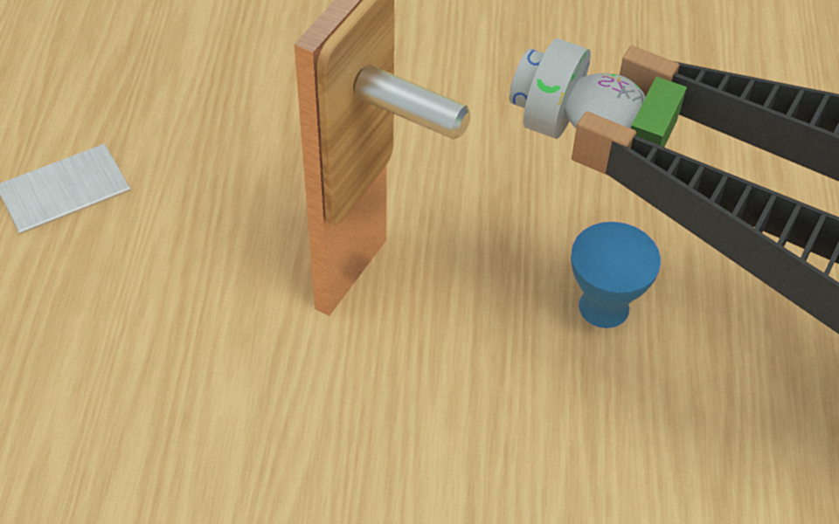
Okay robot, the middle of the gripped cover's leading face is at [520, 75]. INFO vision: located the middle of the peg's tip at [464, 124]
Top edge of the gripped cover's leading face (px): [530, 48]
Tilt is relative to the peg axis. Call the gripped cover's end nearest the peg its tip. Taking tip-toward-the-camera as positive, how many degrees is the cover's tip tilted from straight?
4 degrees
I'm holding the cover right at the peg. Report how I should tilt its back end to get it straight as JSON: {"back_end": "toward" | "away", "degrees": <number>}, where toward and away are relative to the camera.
{"back_end": "toward", "degrees": 4}
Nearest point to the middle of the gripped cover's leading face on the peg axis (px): [480, 131]
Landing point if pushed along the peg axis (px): [504, 69]
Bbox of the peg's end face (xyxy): [458, 112, 470, 136]
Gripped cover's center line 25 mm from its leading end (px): [580, 97]
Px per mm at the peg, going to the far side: 0.8
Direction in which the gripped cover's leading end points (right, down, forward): [-0.90, -0.36, 0.23]
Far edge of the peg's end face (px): [468, 125]
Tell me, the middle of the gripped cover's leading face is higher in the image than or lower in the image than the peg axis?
Higher
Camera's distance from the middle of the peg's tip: 48.8 cm
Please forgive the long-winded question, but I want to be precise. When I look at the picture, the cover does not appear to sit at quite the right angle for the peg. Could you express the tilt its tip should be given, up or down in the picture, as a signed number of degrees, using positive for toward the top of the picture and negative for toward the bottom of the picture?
+3°
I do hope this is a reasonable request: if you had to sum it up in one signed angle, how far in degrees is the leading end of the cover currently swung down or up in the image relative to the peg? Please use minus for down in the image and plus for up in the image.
-3°
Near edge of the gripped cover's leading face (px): [514, 72]
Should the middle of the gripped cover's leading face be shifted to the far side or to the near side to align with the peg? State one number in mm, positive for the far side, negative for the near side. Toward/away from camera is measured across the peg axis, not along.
-20.5
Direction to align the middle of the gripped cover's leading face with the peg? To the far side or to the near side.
Near side
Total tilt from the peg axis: 5°
